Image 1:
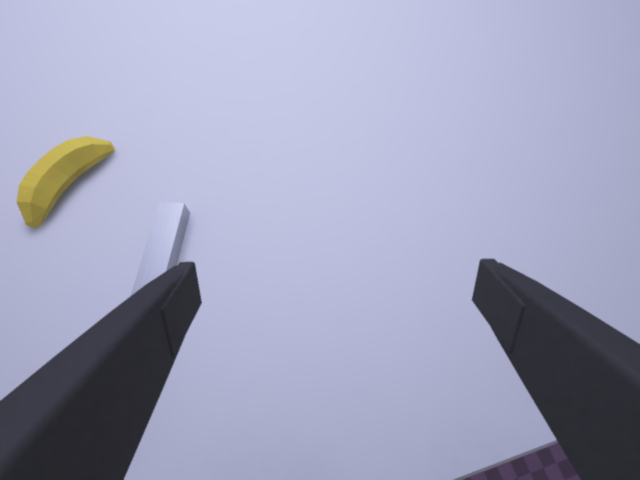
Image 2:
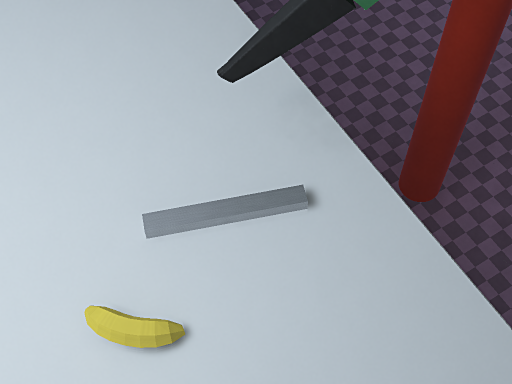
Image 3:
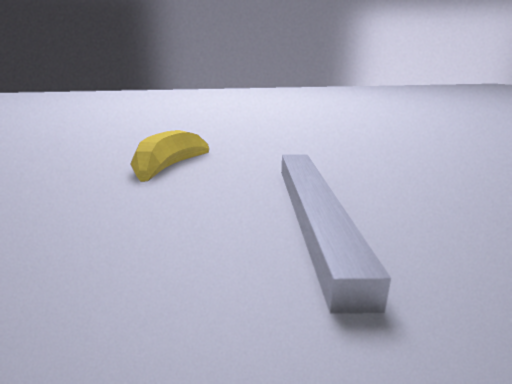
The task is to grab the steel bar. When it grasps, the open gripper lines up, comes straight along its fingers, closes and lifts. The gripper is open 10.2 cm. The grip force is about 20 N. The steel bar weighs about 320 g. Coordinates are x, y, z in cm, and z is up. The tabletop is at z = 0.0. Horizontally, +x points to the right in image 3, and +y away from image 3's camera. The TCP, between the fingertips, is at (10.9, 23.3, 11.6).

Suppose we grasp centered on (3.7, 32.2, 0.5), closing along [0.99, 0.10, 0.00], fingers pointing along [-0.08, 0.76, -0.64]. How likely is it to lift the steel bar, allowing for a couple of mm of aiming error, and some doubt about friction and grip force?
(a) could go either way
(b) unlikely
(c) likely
b
